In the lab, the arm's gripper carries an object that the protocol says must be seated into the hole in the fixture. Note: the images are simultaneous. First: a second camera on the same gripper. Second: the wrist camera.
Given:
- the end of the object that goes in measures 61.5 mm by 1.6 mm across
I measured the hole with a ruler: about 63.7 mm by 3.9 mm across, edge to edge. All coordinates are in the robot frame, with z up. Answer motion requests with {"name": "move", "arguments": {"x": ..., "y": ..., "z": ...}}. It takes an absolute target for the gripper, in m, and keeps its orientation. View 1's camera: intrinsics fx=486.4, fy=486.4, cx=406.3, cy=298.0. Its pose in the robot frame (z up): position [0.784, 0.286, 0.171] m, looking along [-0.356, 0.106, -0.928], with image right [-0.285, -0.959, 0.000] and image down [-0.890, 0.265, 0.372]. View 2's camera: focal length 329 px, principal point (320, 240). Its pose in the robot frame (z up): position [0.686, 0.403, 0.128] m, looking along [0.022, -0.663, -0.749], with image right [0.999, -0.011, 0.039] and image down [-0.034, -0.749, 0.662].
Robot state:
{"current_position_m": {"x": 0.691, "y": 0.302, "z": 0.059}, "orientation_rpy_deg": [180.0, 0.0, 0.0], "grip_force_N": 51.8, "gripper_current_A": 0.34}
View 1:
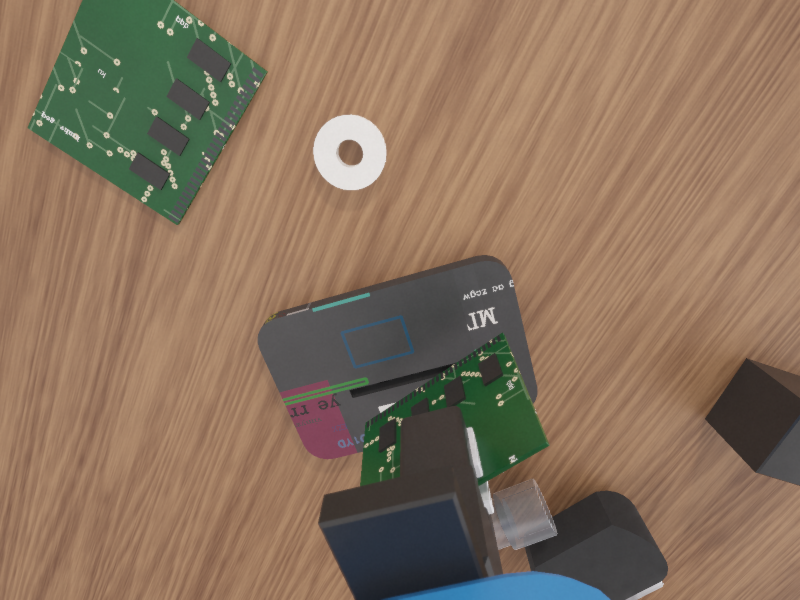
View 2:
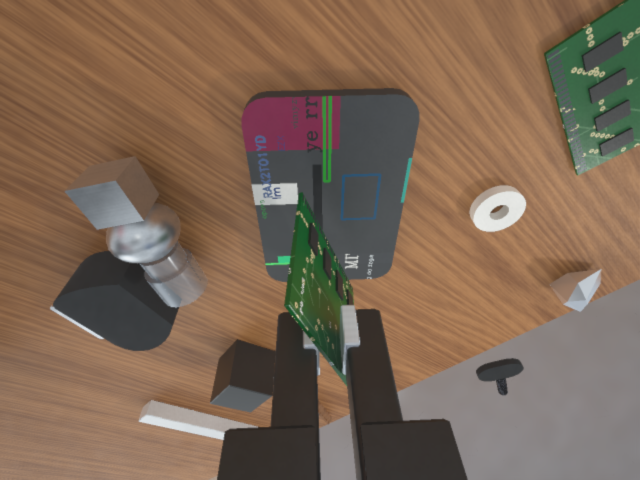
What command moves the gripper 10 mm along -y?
{"name": "move", "arguments": {"x": 0.691, "y": 0.292, "z": 0.059}}

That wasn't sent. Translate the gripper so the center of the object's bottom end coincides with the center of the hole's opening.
{"name": "move", "arguments": {"x": 0.687, "y": 0.304, "z": 0.046}}
